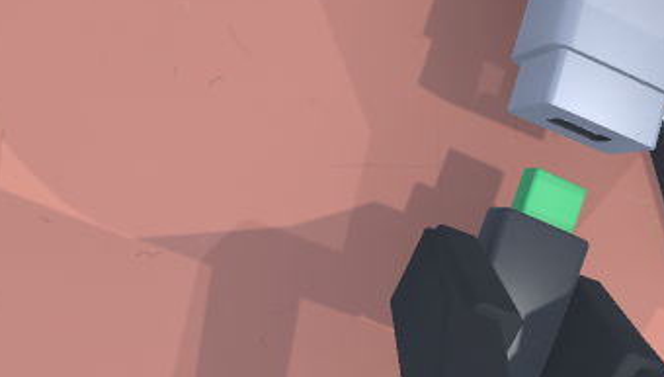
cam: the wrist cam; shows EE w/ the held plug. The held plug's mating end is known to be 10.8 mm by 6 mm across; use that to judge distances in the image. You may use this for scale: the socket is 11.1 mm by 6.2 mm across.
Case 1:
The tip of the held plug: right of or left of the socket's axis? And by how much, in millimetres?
Left, 1.5 mm
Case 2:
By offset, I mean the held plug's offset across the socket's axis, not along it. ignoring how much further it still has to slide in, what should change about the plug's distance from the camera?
make it closer
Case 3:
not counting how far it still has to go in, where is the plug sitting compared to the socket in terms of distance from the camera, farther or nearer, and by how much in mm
farther, 4.1 mm
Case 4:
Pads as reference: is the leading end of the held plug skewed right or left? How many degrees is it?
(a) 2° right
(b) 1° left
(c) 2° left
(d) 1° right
a
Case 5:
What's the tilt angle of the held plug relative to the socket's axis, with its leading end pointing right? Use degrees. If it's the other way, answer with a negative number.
2
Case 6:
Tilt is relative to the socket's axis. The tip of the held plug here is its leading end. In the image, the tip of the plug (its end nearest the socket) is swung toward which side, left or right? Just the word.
right
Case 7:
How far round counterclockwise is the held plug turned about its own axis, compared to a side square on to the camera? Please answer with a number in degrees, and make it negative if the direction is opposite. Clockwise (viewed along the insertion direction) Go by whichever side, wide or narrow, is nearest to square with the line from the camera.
-25
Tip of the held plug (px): [556, 178]
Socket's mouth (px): [579, 130]
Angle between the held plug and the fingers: 70°
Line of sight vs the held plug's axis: 80°
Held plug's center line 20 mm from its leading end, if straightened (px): [520, 287]
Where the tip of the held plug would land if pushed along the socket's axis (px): [570, 132]
